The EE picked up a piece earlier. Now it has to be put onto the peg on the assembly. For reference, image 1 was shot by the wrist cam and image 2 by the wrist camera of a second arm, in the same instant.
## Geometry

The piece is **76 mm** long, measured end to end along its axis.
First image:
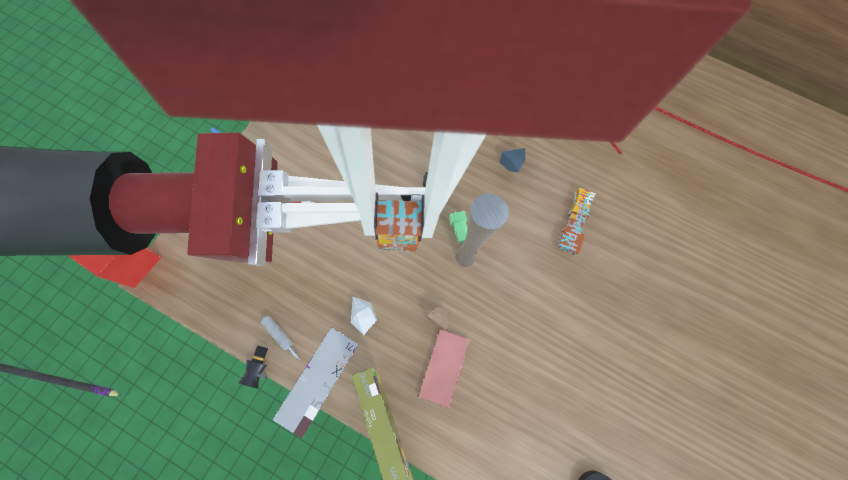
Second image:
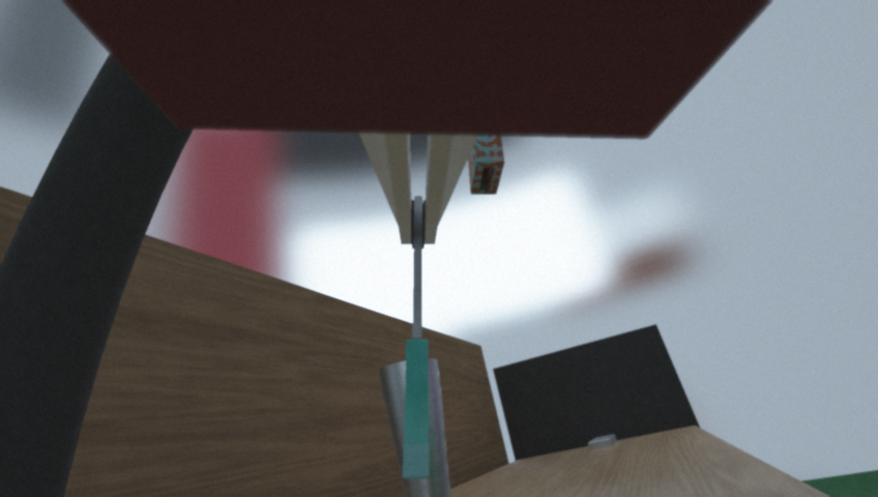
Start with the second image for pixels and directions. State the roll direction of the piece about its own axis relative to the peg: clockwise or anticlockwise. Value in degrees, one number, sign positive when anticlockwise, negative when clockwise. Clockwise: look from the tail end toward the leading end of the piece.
-1
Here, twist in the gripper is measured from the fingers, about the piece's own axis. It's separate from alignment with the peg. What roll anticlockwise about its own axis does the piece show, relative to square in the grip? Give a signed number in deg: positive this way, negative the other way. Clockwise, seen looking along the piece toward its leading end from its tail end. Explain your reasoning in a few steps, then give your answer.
Across its leading end, its midline runs from (472, 179) to (500, 179)
Square in the fingers, that would run from (472, 179) to (500, 179)
So it's rolled about 0°
Answer: 0
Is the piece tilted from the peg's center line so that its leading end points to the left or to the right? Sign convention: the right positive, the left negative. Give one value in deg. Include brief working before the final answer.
Leading end at (486, 179)
20 mm back along its center line: (483, 143)
If it were straight, that would be at (483, 143)
The difference has a component of 0.4 px to the left
At about 2.2 px/mm, that's 0.4 / 2.2 = 0.2 mm
Its tail end leans asin(0.2 / 20) = 1° that way, so its leading end points to the right
Answer: 1
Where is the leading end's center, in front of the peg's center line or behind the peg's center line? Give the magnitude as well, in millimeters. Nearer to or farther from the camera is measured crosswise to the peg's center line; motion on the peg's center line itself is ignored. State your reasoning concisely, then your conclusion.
The second image: leading end at (486, 179), peg at (418, 204)
The first image: leading end at (397, 241), peg at (423, 196)
Let g be the gap along the axis, d the offset away from the second image's camera, and s the offset to the right in the second image
s ≈ 30.9 mm
In the second image it looks 11.0 mm out along the axis: 0.84 g - 0.55 d + 0.05 s = 11.0
In the first image it looks -7.6 mm across the axis (right is positive): 0.99 d + 0.17 s = -7.6
Solving: g = 2.8 mm, d = -13.0 mm
Answer: In front, 13.0 mm
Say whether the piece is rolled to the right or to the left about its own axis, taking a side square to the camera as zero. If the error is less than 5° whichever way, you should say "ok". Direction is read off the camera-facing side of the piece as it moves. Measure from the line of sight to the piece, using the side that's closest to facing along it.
Right
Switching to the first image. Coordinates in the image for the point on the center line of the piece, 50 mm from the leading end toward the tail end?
(398, 227)
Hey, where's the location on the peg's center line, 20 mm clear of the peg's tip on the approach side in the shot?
(425, 188)
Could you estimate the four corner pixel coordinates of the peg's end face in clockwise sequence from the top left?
(413, 195), (433, 195), (433, 198), (413, 197)
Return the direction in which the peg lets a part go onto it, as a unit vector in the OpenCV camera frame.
[-0.07, 0.13, 0.99]
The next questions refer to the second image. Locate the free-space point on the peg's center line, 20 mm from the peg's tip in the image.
(418, 169)
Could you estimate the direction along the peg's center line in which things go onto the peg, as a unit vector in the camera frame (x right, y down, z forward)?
[0.02, 0.89, -0.46]
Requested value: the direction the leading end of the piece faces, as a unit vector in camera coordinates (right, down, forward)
[0.02, 0.89, -0.46]
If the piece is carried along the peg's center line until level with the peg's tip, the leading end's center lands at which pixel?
(487, 184)
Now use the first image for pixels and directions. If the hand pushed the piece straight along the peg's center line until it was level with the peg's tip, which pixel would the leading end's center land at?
(397, 241)
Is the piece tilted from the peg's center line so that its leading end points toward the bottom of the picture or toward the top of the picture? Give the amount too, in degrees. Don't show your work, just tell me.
0°
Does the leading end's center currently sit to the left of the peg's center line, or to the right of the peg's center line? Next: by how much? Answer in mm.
Left, 16.2 mm
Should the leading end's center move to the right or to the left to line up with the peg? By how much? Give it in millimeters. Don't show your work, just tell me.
Right, 16.2 mm
